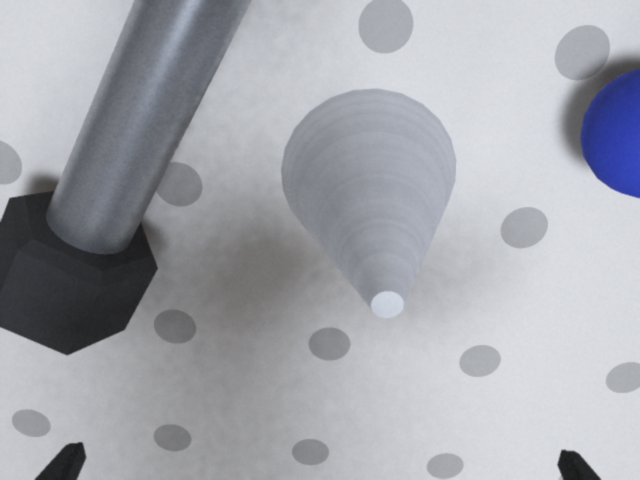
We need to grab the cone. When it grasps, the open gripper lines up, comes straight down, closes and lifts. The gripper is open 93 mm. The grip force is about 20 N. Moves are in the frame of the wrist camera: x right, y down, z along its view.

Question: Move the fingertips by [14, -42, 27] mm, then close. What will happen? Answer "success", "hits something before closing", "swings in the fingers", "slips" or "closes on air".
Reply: success

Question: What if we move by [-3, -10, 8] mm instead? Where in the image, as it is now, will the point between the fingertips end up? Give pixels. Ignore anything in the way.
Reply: [305, 391]

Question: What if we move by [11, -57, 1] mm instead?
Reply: [376, 162]

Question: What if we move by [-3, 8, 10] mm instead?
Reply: [307, 473]

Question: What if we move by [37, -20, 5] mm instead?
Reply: [503, 345]
